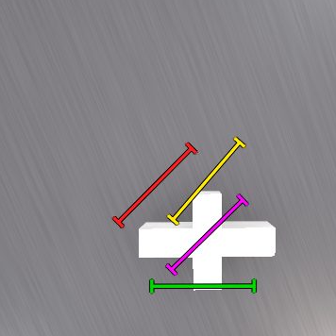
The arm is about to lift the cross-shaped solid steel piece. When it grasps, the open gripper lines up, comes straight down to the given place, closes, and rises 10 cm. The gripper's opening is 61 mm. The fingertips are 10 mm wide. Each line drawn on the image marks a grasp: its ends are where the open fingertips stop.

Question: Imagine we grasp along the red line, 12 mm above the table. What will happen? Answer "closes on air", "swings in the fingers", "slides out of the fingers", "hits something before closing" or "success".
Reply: closes on air
